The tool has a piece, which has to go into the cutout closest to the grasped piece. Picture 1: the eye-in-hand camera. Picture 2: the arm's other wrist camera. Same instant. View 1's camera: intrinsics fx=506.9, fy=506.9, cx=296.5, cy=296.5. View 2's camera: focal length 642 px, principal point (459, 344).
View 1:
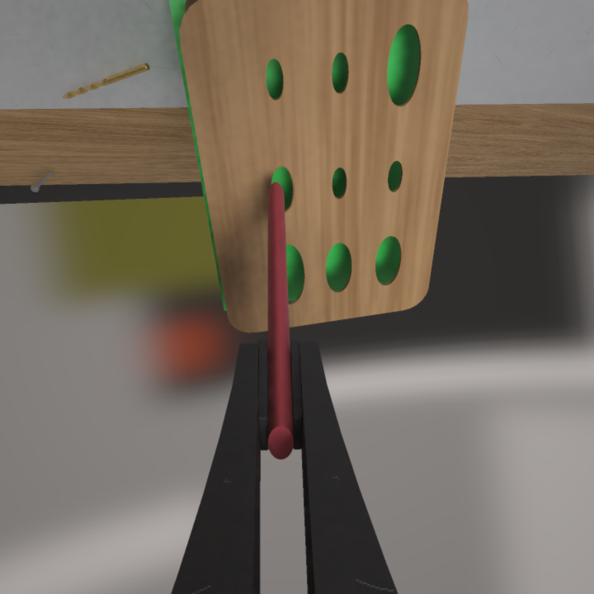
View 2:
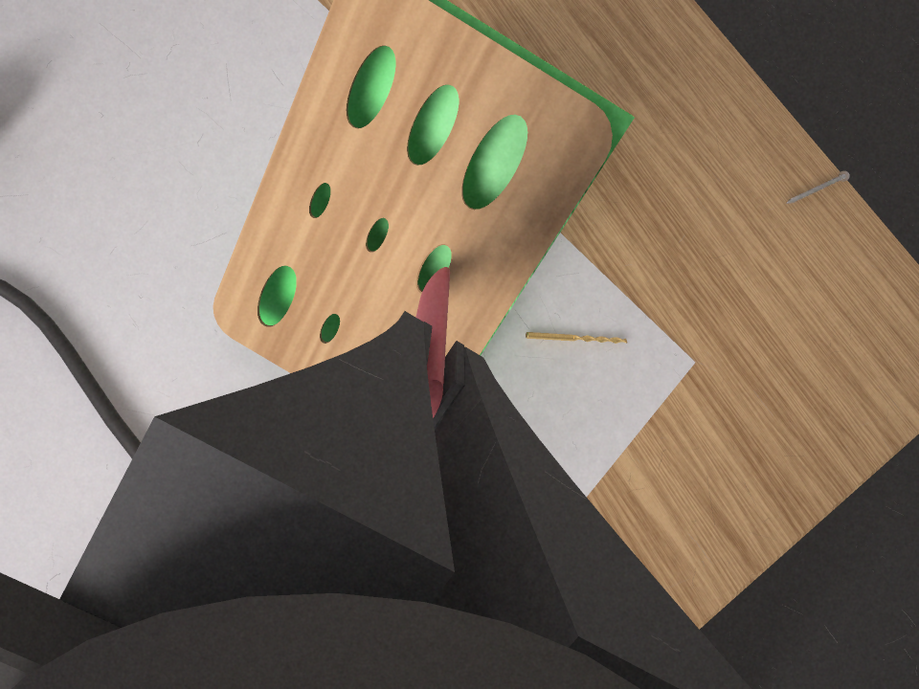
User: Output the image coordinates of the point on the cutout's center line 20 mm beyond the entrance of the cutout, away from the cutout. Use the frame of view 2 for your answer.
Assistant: (420, 286)
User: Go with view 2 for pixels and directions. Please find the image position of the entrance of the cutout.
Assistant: (433, 269)
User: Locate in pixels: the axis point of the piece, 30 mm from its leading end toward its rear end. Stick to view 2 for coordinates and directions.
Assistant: (430, 313)
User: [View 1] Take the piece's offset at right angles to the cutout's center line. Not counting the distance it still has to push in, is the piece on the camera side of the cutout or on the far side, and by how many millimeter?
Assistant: On the camera side, 2.4 mm.
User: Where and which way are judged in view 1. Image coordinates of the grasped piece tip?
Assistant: (276, 201)
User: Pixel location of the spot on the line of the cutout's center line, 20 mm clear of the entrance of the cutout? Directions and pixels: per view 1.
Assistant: (290, 214)
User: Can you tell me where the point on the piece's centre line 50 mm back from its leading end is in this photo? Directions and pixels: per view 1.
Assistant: (277, 295)
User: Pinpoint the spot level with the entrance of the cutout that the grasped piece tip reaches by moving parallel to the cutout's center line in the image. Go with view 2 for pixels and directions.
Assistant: (441, 279)
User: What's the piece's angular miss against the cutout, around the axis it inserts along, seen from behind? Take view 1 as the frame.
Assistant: 2.6 degrees clockwise
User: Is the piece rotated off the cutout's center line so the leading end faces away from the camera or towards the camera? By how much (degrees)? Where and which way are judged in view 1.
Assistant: Towards, 6.5 degrees
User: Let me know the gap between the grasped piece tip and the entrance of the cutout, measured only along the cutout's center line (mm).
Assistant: 11.3 mm
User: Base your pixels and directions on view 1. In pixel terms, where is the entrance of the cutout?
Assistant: (282, 190)
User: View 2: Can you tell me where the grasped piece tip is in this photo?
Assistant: (434, 288)
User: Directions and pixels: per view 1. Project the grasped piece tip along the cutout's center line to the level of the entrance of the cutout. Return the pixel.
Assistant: (272, 188)
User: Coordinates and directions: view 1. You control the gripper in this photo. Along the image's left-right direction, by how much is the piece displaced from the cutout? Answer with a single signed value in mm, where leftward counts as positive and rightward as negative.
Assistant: +3.7 mm
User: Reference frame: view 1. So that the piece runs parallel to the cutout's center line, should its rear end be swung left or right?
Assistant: Right
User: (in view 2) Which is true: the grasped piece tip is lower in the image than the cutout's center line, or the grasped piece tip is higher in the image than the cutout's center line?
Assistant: Lower
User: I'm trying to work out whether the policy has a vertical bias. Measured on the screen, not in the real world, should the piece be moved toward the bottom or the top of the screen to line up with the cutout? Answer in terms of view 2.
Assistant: Top
